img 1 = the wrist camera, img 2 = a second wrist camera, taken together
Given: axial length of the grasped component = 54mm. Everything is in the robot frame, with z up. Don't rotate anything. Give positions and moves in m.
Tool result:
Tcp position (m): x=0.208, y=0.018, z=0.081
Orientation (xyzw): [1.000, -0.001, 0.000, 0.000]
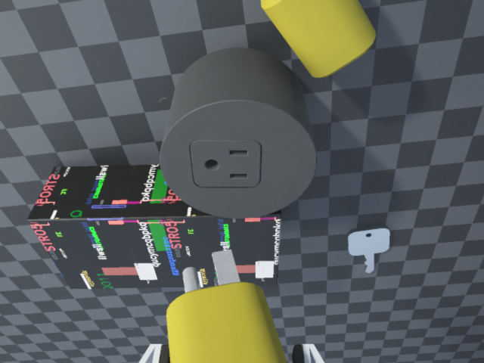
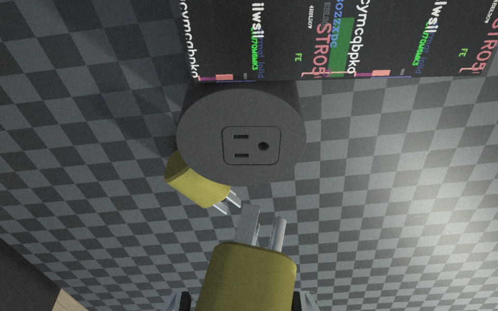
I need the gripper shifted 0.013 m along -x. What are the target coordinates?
x=0.195, y=0.018, z=0.081
